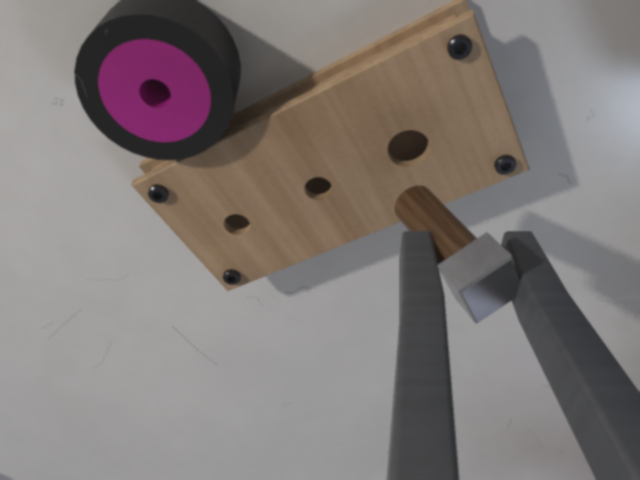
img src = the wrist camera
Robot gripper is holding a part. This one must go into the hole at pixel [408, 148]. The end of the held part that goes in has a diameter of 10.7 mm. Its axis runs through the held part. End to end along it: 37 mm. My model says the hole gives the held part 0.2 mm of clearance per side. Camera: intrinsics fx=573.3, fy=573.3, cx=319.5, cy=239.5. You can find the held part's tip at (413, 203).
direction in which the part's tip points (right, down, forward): [-0.34, -0.55, 0.76]
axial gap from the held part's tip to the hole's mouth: 11 mm
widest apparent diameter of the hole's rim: 43 px
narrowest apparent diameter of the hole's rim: 36 px

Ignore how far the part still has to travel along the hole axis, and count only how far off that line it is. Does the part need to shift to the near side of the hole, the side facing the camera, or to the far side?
near

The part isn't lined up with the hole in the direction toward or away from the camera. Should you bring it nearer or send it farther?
Nearer
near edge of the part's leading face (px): (409, 187)
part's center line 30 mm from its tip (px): (476, 273)

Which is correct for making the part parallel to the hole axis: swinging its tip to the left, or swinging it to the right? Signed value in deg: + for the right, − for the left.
20

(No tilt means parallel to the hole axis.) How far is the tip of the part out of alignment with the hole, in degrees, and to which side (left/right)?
20 degrees, left
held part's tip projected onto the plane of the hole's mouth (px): (408, 178)

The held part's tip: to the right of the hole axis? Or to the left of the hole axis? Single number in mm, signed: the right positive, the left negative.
-2
